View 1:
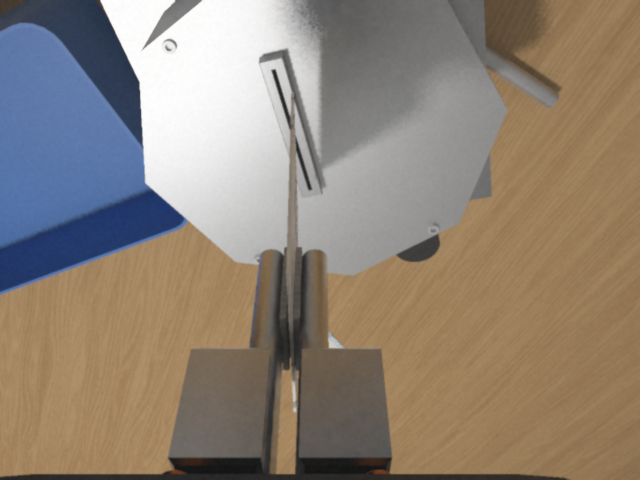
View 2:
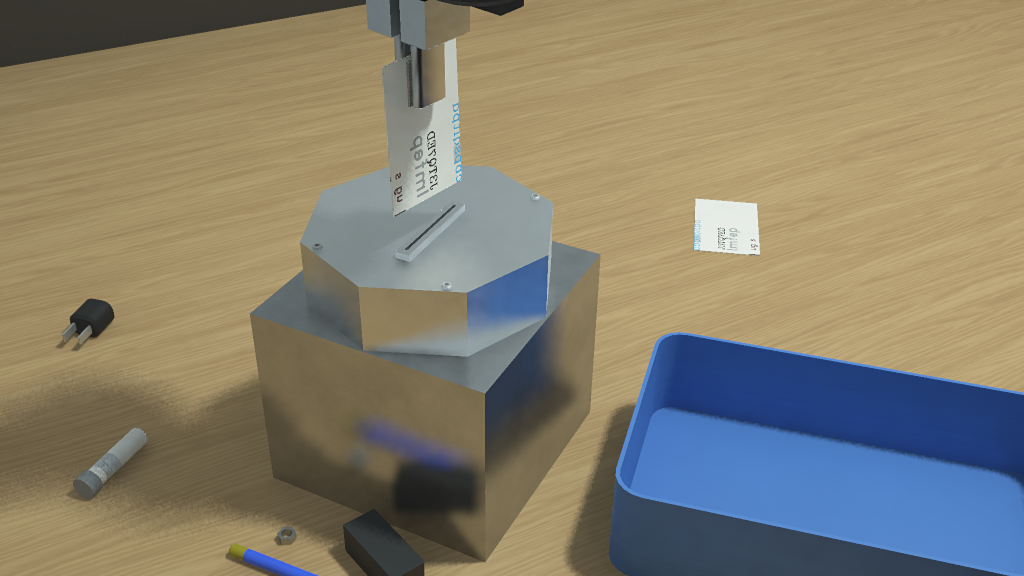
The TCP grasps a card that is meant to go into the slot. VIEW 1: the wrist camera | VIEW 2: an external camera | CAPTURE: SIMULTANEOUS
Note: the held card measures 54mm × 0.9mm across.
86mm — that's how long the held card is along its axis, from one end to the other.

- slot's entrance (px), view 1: (293, 134)
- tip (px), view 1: (295, 160)
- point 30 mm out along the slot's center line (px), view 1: (290, 180)
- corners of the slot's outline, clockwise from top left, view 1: (271, 71), (276, 70), (312, 188), (308, 189)
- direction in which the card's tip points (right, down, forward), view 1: [-0.03, -0.66, 0.75]
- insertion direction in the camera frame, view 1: [0.00, -0.67, 0.75]
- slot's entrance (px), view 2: (431, 226)
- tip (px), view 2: (428, 197)
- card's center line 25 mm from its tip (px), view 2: (425, 157)
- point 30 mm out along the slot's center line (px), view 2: (429, 179)
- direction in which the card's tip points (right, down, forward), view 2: [0.01, 0.83, 0.56]
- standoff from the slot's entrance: 18.2 mm
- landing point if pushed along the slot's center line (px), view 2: (429, 226)
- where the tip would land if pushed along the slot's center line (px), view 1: (296, 134)

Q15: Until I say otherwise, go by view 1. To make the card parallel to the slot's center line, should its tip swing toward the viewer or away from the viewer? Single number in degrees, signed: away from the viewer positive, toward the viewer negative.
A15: -1

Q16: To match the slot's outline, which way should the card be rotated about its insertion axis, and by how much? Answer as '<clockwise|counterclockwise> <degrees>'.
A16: counterclockwise 13

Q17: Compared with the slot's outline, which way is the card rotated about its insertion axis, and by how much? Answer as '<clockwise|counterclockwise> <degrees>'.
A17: clockwise 13

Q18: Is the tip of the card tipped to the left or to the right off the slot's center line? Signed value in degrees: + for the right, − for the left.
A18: -1

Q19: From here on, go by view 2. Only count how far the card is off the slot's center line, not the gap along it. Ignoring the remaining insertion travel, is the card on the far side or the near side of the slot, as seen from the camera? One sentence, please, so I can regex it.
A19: It is on the far side.

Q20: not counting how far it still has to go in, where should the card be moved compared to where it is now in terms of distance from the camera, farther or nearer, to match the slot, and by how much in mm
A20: nearer, 0.7 mm
